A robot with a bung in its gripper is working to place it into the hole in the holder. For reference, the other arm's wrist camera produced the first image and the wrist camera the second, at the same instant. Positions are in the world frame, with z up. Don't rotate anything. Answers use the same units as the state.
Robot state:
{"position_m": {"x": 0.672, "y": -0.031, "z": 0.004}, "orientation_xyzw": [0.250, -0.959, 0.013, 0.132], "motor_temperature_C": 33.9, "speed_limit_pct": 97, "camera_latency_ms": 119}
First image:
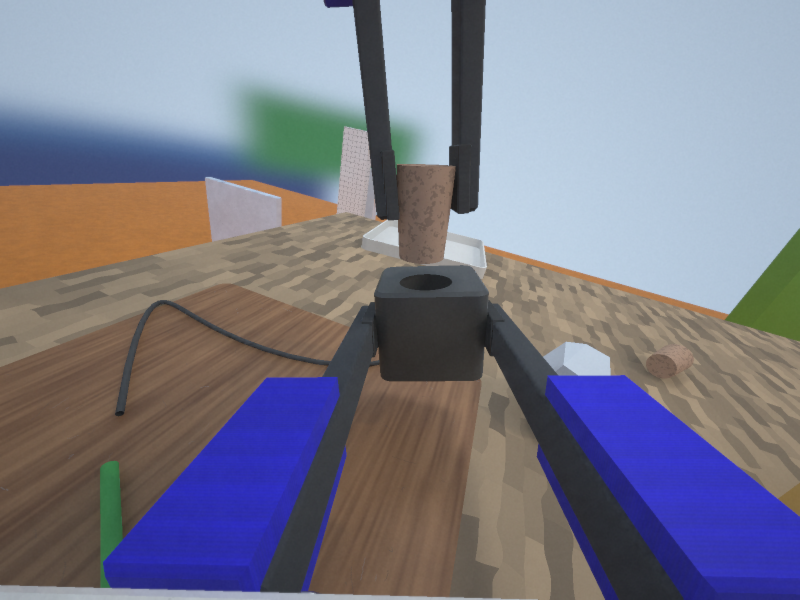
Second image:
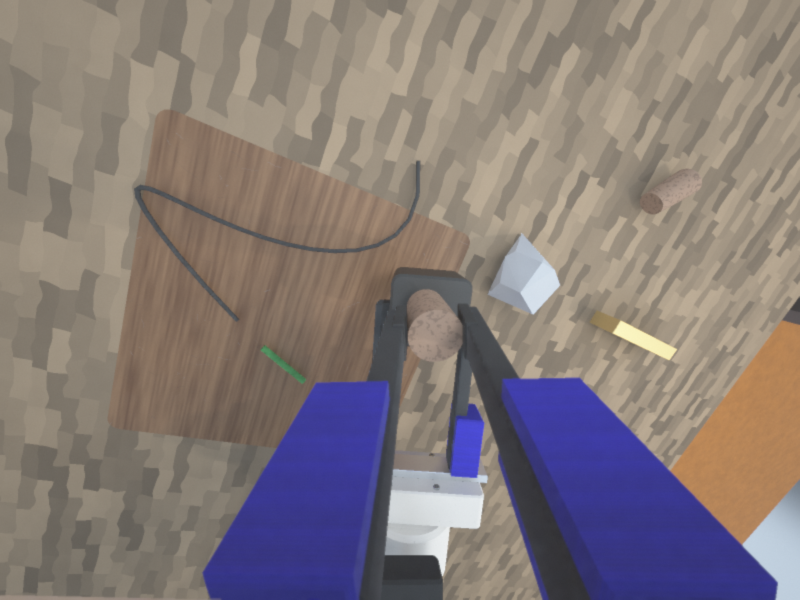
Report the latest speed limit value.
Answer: 97%
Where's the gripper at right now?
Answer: {"x": 0.672, "y": -0.031, "z": 0.004}
